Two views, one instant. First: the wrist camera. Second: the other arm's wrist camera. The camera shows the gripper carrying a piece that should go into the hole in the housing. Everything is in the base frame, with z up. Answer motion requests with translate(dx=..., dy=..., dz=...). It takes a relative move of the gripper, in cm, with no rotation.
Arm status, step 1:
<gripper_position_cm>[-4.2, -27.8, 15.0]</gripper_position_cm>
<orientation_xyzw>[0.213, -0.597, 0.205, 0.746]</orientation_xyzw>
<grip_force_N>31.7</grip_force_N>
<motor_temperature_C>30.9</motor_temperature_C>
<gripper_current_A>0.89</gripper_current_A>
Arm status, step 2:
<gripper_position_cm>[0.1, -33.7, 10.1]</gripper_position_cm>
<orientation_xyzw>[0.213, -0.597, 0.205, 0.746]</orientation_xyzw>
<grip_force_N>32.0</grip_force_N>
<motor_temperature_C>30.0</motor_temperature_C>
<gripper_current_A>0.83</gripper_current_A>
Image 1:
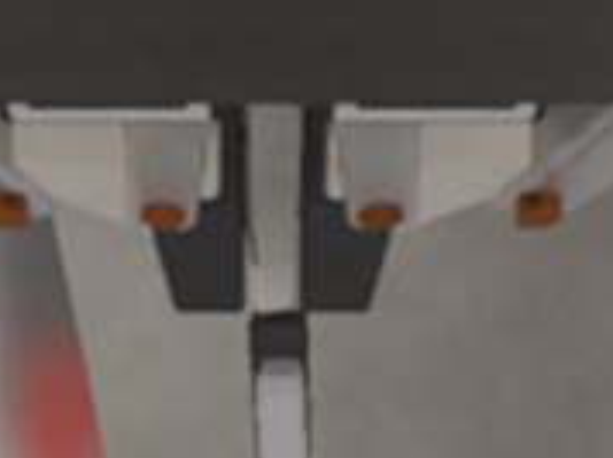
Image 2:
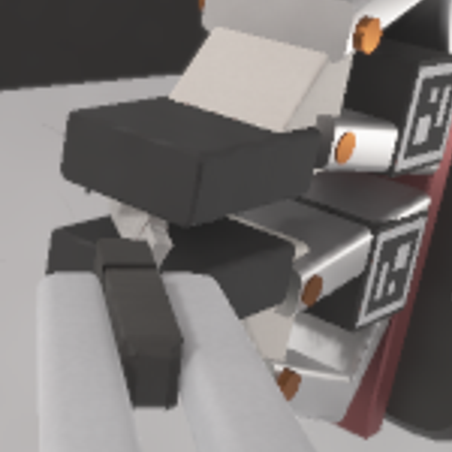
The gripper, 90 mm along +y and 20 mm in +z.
translate(dx=0.0, dy=9.0, dz=2.0)

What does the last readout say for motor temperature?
30.0 C

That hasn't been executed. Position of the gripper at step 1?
[-4.2, -27.8, 15.0]
